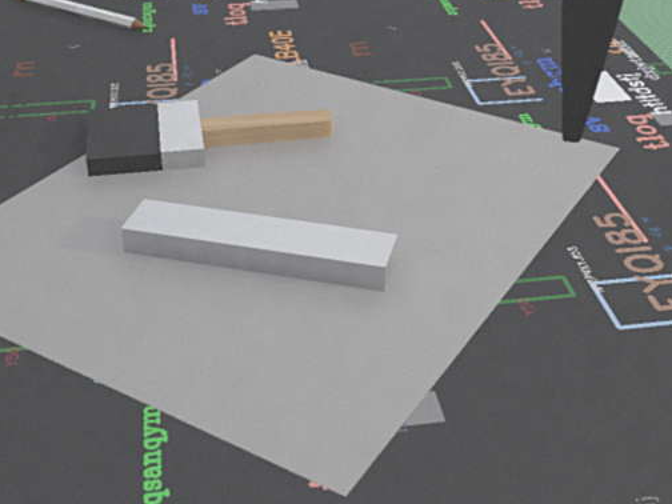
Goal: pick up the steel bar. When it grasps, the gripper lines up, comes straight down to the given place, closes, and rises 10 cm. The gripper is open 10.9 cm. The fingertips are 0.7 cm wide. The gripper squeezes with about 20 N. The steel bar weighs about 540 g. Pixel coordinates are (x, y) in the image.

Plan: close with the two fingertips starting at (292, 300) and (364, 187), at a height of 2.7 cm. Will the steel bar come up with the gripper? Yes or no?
No
